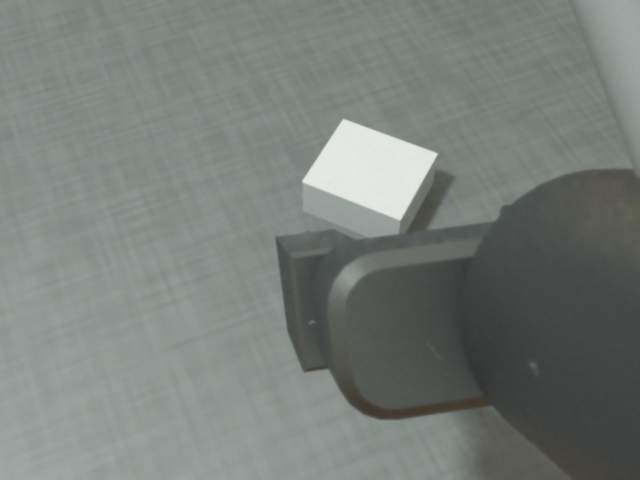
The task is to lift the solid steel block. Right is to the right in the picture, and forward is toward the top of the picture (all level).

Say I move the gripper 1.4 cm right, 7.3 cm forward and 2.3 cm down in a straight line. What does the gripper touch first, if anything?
Nothing
